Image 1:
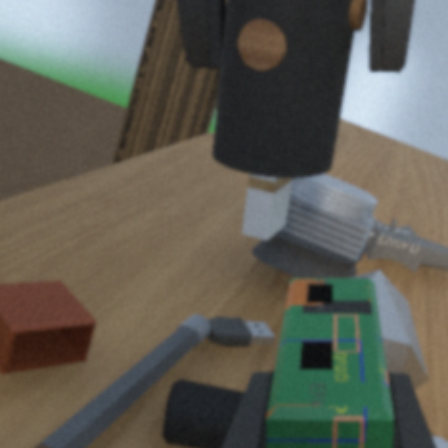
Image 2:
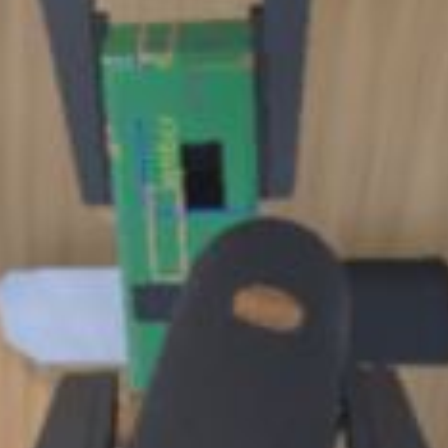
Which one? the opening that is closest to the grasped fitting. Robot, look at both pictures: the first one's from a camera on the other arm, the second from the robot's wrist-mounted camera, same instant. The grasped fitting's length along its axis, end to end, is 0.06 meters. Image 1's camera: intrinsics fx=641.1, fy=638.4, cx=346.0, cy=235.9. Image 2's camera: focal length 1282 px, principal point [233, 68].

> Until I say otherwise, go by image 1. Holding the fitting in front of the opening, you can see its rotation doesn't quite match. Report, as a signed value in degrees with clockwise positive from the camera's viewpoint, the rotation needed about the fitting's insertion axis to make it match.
-14.9 degrees
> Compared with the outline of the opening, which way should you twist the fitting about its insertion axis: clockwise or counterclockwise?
Twist it counterclockwise.
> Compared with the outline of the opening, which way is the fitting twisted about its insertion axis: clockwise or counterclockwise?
It's twisted clockwise.
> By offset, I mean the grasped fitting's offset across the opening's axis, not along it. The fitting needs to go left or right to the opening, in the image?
Right
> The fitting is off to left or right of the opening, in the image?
Left
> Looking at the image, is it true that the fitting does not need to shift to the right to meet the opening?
No
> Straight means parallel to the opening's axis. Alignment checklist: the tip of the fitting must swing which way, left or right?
right
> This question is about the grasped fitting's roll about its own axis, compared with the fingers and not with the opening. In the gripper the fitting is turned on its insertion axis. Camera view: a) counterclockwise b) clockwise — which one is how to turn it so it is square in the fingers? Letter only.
a
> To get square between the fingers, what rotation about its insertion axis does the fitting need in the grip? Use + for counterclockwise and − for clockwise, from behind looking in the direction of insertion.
13.1°
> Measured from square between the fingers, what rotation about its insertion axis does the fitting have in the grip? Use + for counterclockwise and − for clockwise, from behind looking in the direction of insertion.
-13.1°
